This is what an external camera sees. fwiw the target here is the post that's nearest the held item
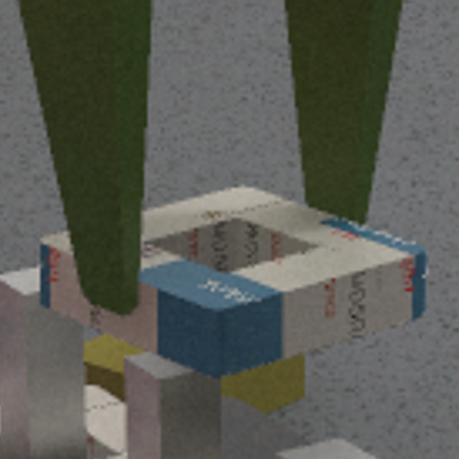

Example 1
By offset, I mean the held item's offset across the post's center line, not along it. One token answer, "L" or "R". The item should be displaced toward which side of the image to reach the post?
L
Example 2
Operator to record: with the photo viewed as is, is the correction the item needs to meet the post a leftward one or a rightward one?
Leftward
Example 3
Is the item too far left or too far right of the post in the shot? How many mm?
Right, 10.5 mm
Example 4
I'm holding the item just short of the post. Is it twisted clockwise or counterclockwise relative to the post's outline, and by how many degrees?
Counterclockwise, 10 degrees.
